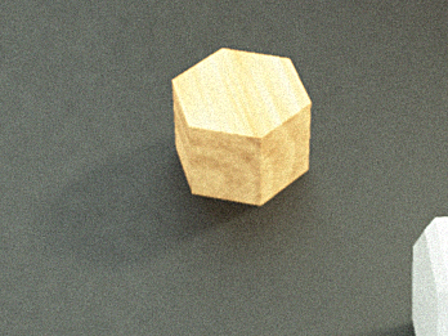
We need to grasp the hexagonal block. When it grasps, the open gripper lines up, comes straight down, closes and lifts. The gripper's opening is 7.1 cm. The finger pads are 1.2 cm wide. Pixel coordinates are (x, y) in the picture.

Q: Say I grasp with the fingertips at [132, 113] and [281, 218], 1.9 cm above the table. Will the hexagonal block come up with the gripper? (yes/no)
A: no
